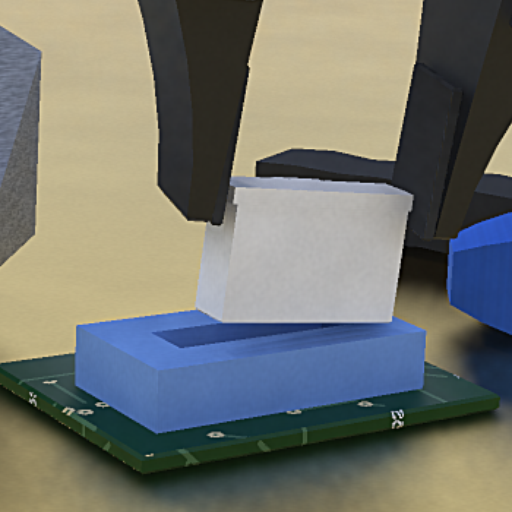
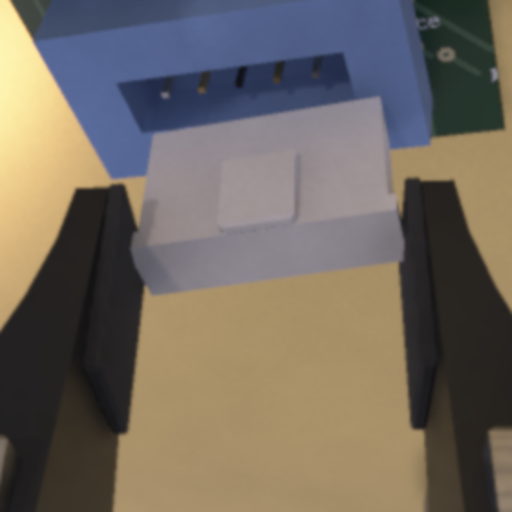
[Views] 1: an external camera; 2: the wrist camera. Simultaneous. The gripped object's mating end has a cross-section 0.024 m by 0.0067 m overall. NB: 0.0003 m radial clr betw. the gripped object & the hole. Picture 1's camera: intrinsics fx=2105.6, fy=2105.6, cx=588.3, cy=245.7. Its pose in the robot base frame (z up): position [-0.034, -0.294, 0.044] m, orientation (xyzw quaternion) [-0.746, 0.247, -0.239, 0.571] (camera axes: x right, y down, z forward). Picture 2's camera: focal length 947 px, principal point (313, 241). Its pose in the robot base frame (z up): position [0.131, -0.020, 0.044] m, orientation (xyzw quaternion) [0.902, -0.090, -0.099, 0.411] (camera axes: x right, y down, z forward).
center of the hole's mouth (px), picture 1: (254, 328)
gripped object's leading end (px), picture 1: (294, 317)
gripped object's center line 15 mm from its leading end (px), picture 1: (311, 197)
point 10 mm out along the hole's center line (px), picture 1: (257, 249)
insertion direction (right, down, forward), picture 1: [-0.07, 0.97, 0.23]
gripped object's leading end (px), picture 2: (272, 137)
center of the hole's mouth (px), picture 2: (236, 95)
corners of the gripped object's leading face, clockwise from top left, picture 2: (153, 132), (379, 94), (389, 142), (173, 176)
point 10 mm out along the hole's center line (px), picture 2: (220, 162)
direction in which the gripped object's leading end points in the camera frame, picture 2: [-0.01, -0.75, 0.67]
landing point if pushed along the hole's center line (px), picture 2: (275, 123)
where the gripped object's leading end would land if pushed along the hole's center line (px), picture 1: (294, 334)

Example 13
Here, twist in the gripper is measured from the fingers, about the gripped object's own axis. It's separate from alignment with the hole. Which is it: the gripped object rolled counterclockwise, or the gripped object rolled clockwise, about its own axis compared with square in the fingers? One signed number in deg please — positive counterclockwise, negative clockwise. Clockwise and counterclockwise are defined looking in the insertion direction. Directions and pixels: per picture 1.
11

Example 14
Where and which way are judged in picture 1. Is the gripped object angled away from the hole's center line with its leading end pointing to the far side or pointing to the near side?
near side

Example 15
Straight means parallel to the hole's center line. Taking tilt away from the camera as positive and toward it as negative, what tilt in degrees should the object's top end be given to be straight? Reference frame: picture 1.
-3°

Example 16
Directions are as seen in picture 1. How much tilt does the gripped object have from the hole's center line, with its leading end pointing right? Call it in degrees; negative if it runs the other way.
-6

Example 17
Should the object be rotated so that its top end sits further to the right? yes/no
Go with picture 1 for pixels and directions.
no

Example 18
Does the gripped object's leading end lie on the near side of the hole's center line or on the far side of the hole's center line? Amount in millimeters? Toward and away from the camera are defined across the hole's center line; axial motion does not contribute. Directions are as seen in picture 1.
near side, 2.2 mm

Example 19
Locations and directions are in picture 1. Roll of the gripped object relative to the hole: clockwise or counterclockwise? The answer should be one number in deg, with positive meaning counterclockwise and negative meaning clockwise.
-2

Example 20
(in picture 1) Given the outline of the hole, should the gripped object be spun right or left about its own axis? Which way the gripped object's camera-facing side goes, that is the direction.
right

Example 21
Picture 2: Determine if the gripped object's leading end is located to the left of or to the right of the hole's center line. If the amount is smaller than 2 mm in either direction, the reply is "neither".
right

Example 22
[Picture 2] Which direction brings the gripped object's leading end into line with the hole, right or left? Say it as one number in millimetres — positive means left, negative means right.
4.6
